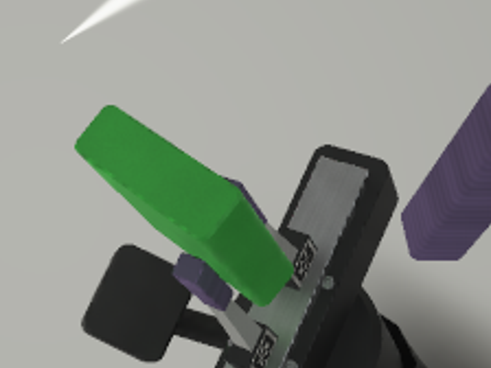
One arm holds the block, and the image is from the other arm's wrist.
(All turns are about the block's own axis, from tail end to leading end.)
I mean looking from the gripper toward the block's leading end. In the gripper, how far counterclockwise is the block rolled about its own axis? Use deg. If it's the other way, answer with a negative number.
15
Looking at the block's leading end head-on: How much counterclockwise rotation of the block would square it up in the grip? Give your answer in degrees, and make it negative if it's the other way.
15
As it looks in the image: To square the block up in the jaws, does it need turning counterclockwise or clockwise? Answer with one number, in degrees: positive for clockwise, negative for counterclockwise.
-15
